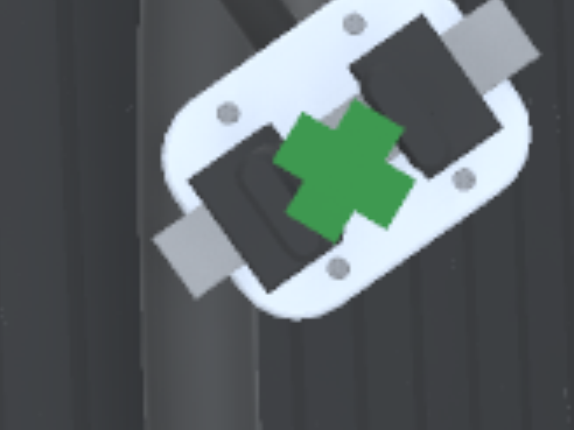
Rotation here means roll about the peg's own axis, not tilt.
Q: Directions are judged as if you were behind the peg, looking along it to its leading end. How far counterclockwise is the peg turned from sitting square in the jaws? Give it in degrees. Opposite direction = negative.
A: -24

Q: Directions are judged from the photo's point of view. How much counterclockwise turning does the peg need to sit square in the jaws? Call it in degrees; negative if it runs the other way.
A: -24

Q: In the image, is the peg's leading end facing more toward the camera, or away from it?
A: toward
